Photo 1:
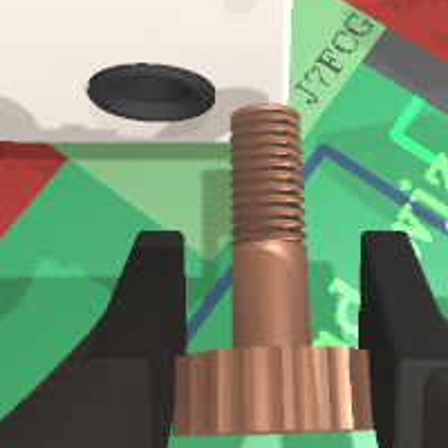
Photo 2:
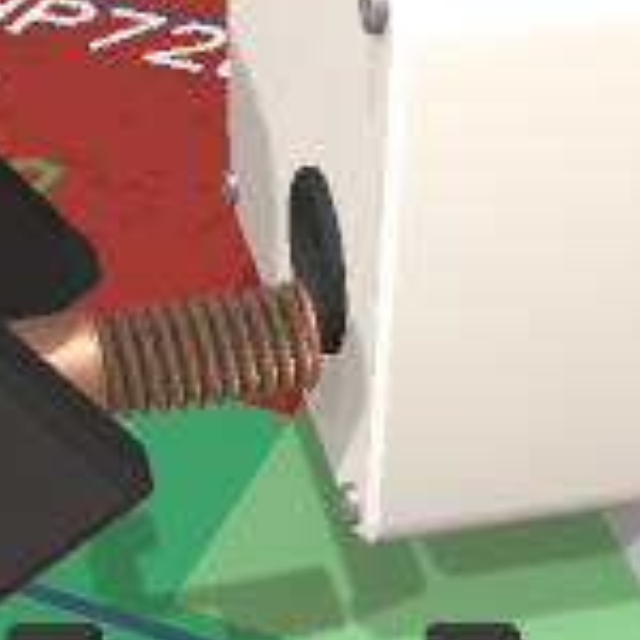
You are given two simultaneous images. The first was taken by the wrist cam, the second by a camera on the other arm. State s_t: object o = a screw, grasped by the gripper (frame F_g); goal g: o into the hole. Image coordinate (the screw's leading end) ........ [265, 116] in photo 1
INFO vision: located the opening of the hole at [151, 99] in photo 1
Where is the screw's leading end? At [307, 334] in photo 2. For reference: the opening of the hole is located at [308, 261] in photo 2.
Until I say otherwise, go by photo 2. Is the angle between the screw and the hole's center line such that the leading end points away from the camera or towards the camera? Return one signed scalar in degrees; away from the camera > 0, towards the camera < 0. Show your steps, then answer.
If it were straight, the screw would be seen about 79° from end-on
It's seen about 77° from end-on
Its rear end leans 79 - 77 = 2° towards the camera, so its leading end points away from the camera
=> +2
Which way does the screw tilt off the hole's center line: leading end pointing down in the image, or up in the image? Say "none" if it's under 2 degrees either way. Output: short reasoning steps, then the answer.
Leading end at [307, 334]
20 mm back along its center line: [117, 363]
If it were straight, that would be at [115, 358]
The difference has a component of 4.8 px down in the image
At about 9.84 px/mm, that's 4.8 / 9.84 = 0.5 mm
Its rear end leans asin(0.5 / 20) = 1° that way, so its leading end points up in the image
=> none
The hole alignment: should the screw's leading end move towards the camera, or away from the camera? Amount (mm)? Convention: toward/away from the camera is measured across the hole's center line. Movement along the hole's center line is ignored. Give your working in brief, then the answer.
Photo 2: leading end at [307, 334], hole at [308, 261]
Photo 1: leading end at [265, 116], hole at [151, 99]
Let g be the gap along the axis, d the offset away from photo 2's camera, and s the offset downward in photo 2
s ≈ 7.9 mm
In photo 2 it looks 1.0 mm out along the axis: 0.98 g + 0.2 d = 1.0
In photo 1 it looks 18.6 mm across the axis (right is positive): -0.7 d + 0.71 s = 18.6
Solving: g = 4.8 mm, d = -18.6 mm
=> 18.6 mm away
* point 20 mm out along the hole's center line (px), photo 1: [143, 213]
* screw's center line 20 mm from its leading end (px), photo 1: [268, 236]
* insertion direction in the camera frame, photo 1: [0.01, -0.91, 0.40]
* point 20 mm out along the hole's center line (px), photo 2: [136, 282]
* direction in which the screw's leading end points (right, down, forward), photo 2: [0.97, -0.15, 0.19]
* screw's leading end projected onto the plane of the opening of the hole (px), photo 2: [352, 328]
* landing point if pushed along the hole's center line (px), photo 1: [265, 89]
